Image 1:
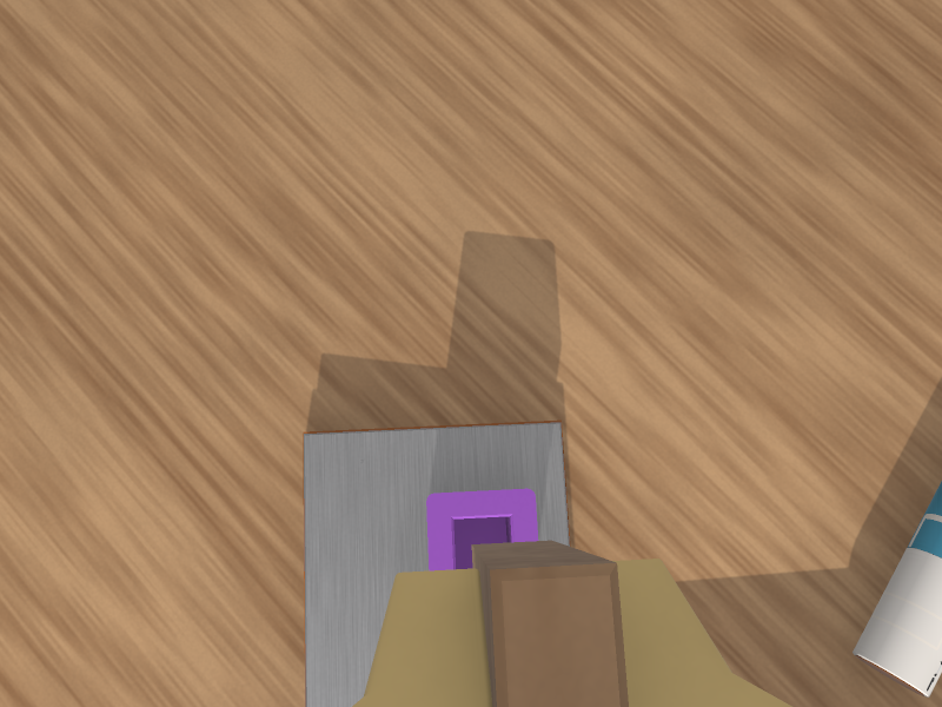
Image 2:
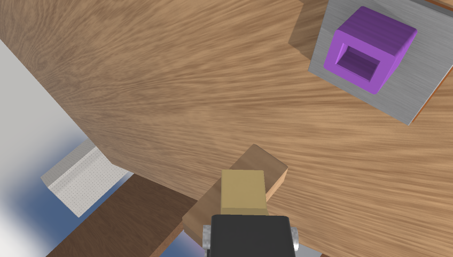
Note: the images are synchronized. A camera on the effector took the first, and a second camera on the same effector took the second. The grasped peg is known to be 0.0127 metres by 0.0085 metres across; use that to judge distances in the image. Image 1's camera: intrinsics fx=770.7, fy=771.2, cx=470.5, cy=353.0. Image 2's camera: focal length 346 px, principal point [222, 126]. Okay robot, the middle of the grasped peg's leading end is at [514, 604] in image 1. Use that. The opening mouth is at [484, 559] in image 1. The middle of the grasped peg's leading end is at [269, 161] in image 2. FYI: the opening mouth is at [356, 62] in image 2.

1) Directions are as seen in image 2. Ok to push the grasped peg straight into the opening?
Yes. It's lined up and straight, so slide it straight in.
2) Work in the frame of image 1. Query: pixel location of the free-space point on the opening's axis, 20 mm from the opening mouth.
[491, 568]
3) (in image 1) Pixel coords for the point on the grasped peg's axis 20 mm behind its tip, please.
[538, 636]
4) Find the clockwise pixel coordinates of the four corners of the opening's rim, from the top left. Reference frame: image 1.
[453, 519], [510, 516], [515, 599], [457, 602]
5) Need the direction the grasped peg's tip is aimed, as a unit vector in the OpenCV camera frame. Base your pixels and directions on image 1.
[-0.04, 0.19, 0.98]
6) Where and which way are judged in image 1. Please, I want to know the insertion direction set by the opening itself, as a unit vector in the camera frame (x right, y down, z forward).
[-0.04, 0.19, 0.98]
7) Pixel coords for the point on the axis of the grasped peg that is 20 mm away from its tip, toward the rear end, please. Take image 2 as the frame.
[228, 207]
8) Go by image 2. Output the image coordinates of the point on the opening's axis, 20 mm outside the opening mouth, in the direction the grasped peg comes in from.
[330, 91]
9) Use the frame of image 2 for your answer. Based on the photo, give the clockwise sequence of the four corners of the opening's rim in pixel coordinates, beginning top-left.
[343, 44], [378, 61], [368, 81], [336, 64]
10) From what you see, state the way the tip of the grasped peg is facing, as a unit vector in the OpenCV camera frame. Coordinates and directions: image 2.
[0.65, -0.60, 0.47]
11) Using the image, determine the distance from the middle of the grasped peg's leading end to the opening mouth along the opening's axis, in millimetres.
58
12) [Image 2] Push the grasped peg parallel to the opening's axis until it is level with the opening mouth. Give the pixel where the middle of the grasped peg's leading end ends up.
[357, 63]
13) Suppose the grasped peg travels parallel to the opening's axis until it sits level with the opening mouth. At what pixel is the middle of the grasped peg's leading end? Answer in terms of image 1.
[484, 562]
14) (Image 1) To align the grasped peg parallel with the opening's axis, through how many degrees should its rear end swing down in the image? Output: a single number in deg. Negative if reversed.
0
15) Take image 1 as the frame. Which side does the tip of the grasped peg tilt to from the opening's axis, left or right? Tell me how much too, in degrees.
0°
